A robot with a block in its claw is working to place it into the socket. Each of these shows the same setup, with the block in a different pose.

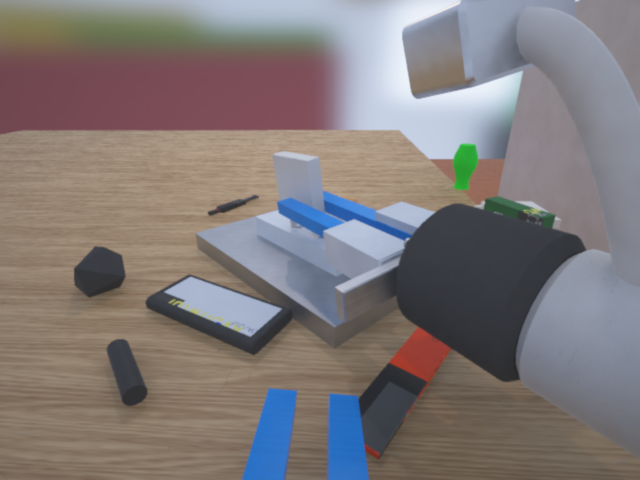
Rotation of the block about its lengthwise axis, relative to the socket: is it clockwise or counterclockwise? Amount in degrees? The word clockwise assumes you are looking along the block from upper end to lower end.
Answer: Clockwise, 1°
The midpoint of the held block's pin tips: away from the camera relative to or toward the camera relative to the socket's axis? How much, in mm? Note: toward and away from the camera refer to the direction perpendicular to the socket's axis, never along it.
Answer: Toward, 5.2 mm
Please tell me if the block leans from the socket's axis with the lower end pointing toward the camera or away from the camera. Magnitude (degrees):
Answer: Away, 1°
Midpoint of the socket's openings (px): (309, 231)
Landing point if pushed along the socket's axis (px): (305, 234)

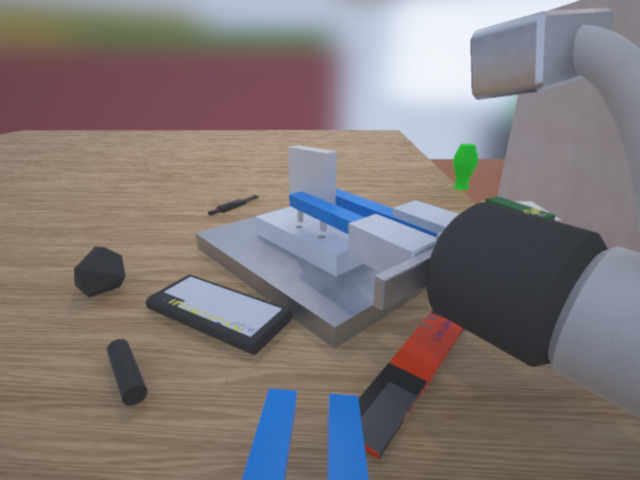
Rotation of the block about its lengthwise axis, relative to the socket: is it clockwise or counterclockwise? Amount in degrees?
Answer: Counterclockwise, 1°
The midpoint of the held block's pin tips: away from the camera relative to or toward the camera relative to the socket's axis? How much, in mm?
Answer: Toward, 1.8 mm
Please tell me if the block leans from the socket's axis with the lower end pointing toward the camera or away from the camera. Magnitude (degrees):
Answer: Toward, 2°
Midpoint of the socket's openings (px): (309, 231)
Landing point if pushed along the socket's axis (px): (311, 232)

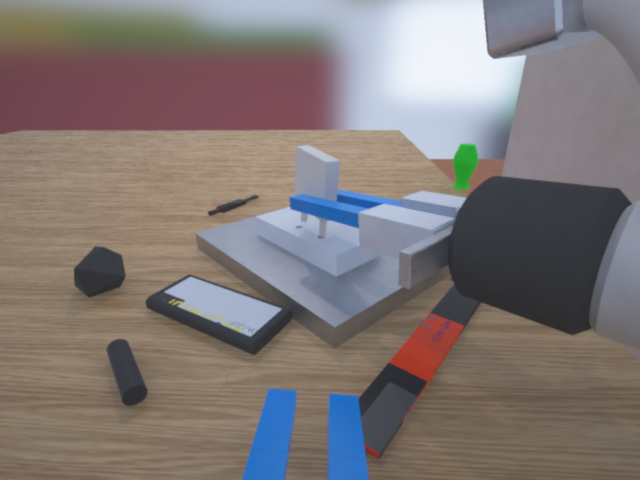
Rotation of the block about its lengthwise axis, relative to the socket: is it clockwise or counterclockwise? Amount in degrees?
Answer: Clockwise, 9°
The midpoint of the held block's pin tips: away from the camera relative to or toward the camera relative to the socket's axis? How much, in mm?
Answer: Toward, 2.7 mm
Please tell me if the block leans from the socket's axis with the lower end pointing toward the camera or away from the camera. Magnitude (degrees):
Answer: Away, 5°
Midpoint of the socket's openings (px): (309, 231)
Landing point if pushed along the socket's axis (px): (312, 233)
